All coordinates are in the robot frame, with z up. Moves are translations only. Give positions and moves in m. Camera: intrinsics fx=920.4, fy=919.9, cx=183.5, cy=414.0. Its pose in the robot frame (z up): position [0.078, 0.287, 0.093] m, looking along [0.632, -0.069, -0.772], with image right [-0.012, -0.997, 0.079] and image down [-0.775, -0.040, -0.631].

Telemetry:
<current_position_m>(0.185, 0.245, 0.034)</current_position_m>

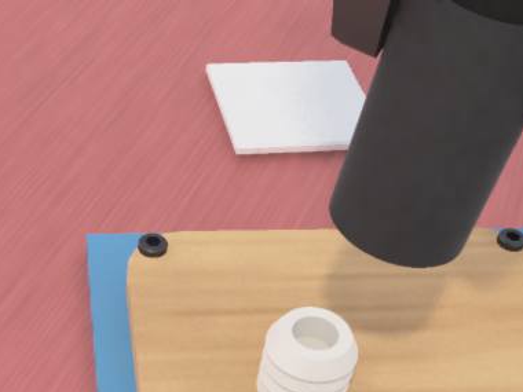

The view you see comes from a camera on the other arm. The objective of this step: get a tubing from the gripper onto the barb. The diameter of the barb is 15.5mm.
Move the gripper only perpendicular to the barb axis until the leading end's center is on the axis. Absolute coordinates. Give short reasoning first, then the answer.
Now at (0.185, 0.245, 0.034)
Move by (0.001, 0.007, 0.000)
x: 0.185 + 0.001 = 0.186
y: 0.245 + 0.007 = 0.252
z: 0.034 + 0.000 = 0.034
So: (0.186, 0.252, 0.034)
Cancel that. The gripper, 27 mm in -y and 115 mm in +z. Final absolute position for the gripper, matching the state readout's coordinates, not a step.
(0.185, 0.218, 0.149)
